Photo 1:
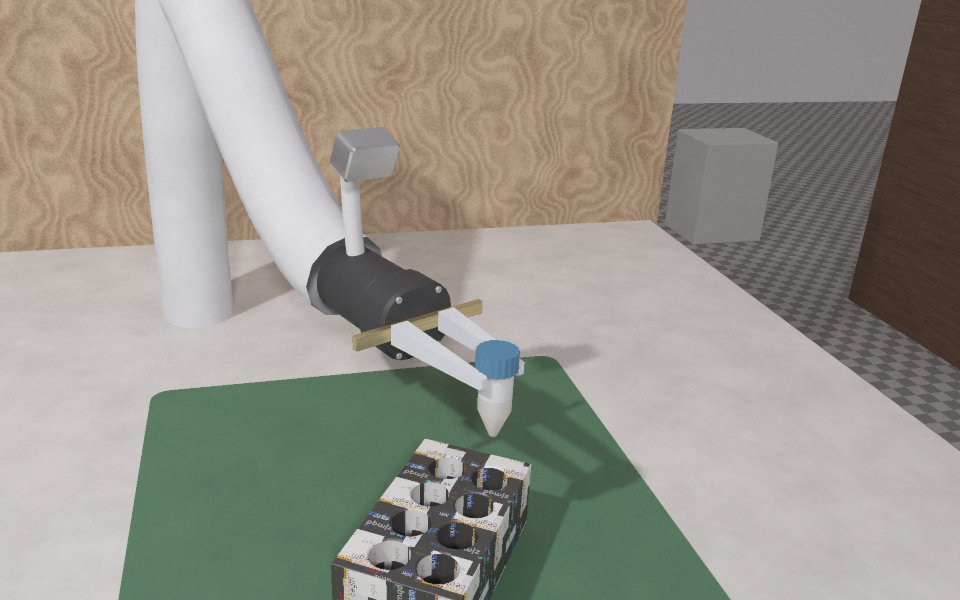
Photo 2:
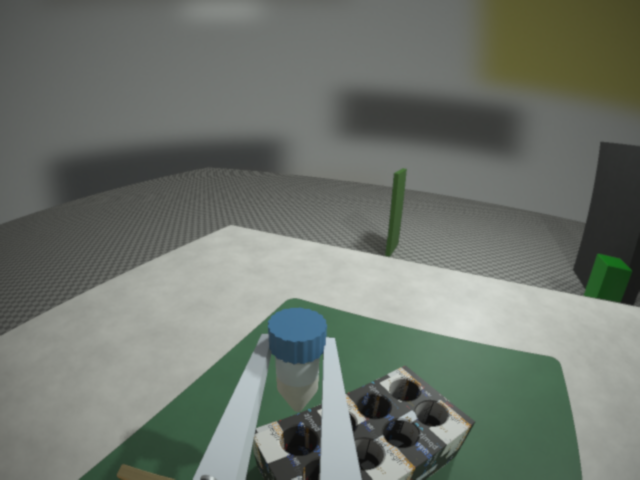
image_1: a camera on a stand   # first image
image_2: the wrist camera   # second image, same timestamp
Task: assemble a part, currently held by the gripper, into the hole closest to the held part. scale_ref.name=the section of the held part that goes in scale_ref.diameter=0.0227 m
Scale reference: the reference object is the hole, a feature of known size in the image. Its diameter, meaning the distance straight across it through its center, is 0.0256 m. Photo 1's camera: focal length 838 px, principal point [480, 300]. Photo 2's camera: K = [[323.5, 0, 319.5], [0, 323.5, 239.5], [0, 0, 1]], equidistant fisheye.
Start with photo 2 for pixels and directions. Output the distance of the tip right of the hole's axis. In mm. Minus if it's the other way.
-0.3
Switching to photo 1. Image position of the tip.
[492, 434]
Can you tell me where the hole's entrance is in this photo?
[490, 477]
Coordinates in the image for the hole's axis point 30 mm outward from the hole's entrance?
[492, 440]
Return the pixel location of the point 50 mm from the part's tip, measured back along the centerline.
[496, 369]
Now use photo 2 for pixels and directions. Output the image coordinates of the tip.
[297, 408]
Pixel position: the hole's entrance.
[298, 439]
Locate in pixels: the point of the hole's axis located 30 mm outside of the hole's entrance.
[298, 413]
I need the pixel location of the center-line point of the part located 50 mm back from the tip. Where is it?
[297, 345]
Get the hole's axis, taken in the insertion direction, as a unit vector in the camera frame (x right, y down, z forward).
[-0.04, 0.93, 0.35]
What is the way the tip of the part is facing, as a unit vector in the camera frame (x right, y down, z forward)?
[-0.04, 0.93, 0.35]
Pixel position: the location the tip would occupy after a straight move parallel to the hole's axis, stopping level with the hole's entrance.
[298, 439]
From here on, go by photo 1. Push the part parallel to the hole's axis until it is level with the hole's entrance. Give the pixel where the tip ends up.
[490, 477]
